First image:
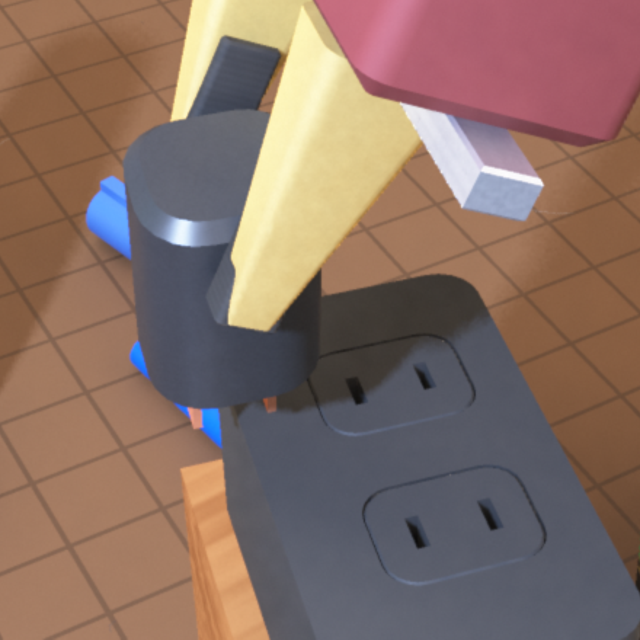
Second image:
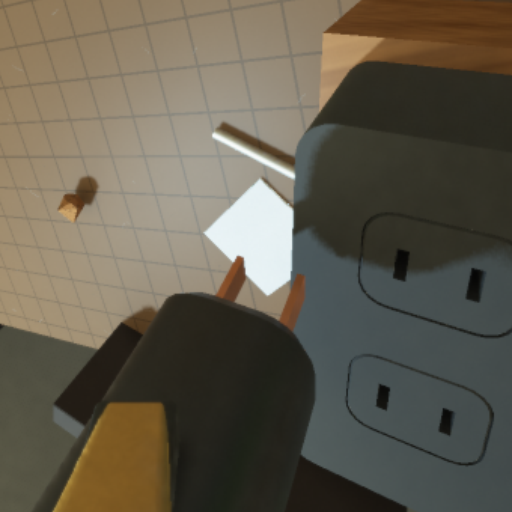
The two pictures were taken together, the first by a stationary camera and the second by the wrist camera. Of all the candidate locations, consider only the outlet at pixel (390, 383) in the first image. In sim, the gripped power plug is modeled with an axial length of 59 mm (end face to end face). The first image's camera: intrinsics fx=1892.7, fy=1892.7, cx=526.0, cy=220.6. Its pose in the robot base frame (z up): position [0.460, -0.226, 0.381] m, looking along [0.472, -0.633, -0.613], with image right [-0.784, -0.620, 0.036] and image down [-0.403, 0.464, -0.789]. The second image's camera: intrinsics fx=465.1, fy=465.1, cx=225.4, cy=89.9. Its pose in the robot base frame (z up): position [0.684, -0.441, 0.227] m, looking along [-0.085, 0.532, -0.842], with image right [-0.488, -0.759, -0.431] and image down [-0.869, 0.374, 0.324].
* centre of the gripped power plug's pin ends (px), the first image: (230, 407)
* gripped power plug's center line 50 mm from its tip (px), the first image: (224, 204)
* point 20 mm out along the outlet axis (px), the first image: (389, 297)
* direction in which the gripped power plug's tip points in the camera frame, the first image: [-0.09, 0.68, 0.72]
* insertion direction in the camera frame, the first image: [-0.04, 0.79, 0.61]
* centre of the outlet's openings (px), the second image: (437, 275)
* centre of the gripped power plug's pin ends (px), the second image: (271, 274)
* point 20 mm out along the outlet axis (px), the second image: (430, 363)
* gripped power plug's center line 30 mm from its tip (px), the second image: (203, 428)
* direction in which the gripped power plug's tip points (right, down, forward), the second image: [0.42, -0.47, 0.77]
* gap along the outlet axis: 7 mm
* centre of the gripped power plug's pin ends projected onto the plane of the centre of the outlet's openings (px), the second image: (283, 252)
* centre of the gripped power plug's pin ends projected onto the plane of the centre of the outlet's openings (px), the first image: (233, 438)
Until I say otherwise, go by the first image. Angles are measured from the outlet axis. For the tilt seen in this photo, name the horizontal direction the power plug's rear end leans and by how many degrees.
Right, 2.2°
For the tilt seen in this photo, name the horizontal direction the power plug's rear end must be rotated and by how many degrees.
Left, 2.2°
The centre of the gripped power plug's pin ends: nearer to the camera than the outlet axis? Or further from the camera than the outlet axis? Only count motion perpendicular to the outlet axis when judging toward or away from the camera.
nearer
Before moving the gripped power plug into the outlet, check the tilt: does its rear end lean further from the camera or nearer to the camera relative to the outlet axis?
nearer
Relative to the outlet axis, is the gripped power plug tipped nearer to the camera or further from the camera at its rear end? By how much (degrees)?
nearer, 9.1 degrees
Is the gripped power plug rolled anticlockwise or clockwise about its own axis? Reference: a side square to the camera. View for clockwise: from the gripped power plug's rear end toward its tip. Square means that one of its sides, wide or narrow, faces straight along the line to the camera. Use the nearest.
anticlockwise
